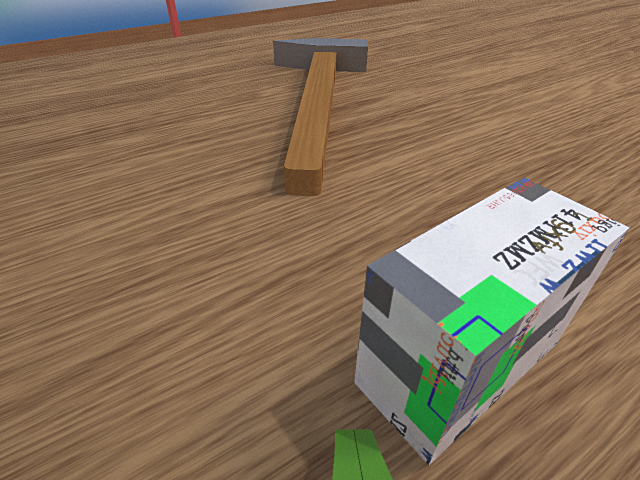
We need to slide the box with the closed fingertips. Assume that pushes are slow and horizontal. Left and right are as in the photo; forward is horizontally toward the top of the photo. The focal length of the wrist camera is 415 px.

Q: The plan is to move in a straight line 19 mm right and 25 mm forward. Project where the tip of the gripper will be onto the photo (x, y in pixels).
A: (403, 363)

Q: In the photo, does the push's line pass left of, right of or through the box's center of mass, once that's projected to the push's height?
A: Left of it

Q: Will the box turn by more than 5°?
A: Yes
